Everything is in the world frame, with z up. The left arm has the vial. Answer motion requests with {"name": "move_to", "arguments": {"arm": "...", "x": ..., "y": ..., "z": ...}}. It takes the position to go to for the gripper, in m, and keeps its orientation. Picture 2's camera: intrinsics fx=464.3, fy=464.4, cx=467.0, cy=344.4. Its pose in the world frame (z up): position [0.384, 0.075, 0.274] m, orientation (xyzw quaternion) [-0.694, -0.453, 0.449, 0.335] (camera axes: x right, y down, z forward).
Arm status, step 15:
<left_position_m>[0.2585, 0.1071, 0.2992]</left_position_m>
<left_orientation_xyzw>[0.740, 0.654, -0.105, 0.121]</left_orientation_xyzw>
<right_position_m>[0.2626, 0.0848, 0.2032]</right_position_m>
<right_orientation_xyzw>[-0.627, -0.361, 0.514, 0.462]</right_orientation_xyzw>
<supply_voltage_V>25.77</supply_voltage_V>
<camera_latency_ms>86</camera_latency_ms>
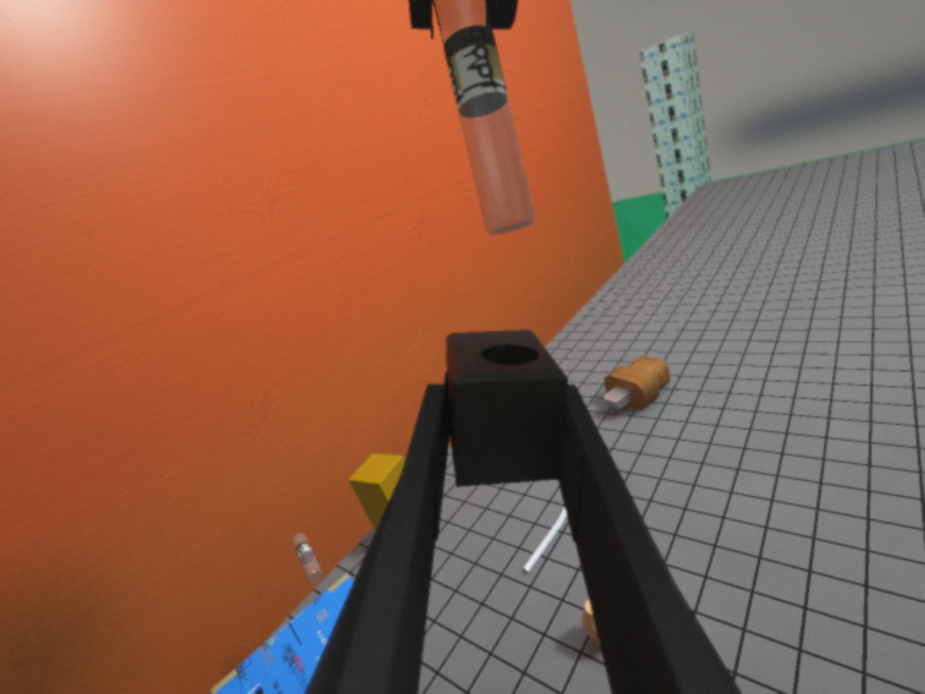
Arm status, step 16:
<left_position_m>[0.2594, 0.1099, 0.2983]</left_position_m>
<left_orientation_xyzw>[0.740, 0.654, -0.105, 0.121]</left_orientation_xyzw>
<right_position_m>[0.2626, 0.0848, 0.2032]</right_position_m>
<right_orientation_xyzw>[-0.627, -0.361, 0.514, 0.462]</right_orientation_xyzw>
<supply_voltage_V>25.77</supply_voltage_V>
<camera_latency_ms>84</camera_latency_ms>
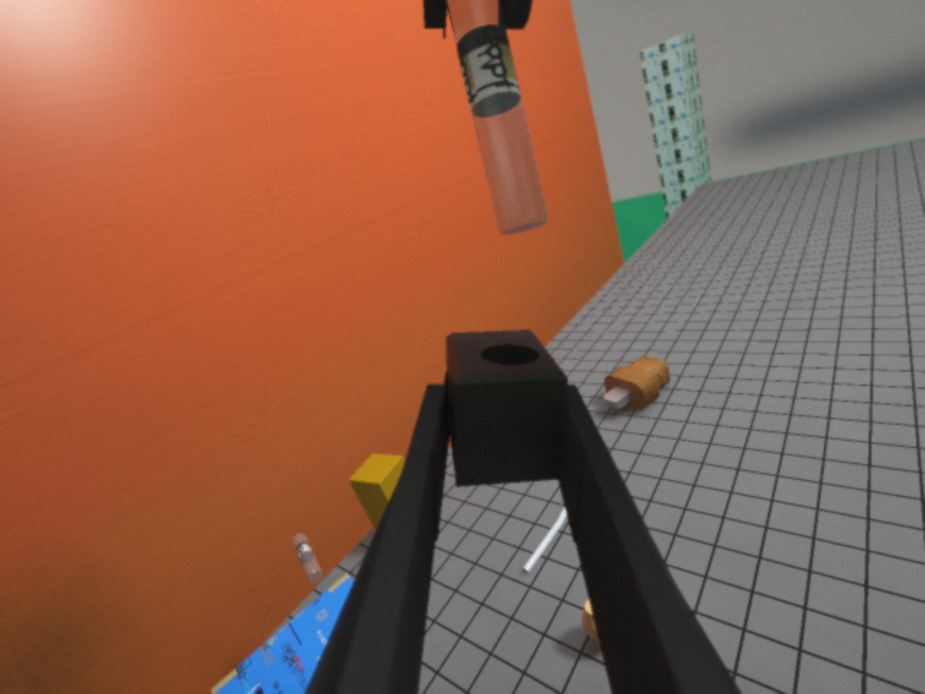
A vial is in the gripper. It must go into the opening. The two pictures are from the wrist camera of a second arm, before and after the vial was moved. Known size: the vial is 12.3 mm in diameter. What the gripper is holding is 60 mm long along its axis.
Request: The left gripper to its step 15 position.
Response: {"name": "move_to", "arguments": {"arm": "left", "x": 0.2585, "y": 0.1071, "z": 0.2992}}
